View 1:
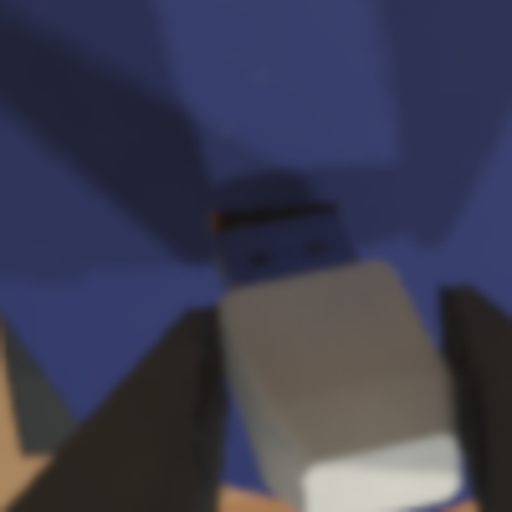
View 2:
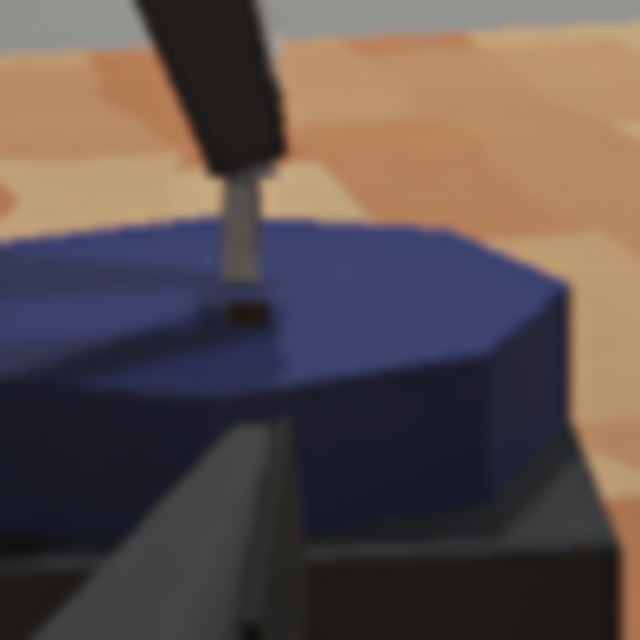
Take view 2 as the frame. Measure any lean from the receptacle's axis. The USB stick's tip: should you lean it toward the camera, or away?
away
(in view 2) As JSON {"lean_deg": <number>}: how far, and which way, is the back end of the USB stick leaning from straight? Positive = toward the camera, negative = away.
{"lean_deg": -12}
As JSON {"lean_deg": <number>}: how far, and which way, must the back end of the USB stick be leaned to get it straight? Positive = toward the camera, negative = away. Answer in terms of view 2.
{"lean_deg": 12}
